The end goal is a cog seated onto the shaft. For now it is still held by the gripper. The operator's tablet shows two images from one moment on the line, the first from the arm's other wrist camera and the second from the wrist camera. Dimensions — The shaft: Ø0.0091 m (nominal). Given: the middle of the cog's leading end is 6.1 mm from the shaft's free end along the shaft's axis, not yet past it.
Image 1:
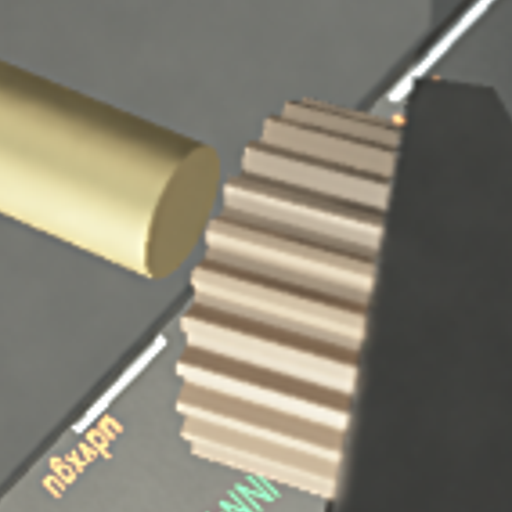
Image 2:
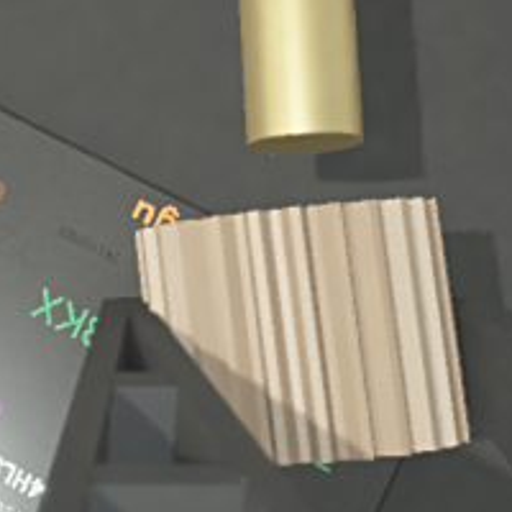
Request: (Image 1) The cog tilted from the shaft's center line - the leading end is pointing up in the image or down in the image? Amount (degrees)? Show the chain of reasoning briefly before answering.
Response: Leading end at (260, 276)
10 mm back along its center line: (408, 319)
If it were straight, that would be at (401, 337)
The difference has a component of 18.9 px up in the image
At about 16.41 px/mm, that's 18.9 / 16.41 = 1.2 mm
Its back end leans asin(1.2 / 10) = 7° that way, so its leading end points down in the image
So: down, 7°

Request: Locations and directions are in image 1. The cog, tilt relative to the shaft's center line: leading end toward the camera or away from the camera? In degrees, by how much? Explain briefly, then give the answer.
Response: Leading end at (260, 276)
10 mm back along its center line: (408, 319)
If it were straight, that would be at (401, 337)
The difference has a component of 0.1 px away from the camera
At about 4.16 px/mm, that's 0.1 / 4.16 = 0.0 mm
Its back end leans asin(0.0 / 10) = 0° that way
So: 0°

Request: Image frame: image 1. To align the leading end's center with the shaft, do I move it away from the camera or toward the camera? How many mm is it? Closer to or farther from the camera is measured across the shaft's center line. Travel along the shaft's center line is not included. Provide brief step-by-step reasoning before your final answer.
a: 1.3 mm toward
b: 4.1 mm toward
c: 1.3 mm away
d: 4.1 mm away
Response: Image 1: leading end at (260, 276), shaft at (182, 212)
Image 2: leading end at (282, 217), shaft at (304, 143)
Let g be the gap along the axis, d the offset away from image 1's camera, and s the offset downward in image 1
s ≈ 1.8 mm
In image 1 it looks 6.1 mm out along the axis: 0.93 g + 0.38 d = 6.1
In image 2 it looks -2.1 mm across the axis (right is positive): -0.82 d - 0.58 s = -2.1
Solving: g = 6.0 mm, d = 1.3 mm
So: a
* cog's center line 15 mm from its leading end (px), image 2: (306, 406)
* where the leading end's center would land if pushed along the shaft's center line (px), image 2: (277, 143)
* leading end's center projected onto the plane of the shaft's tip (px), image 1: (178, 241)
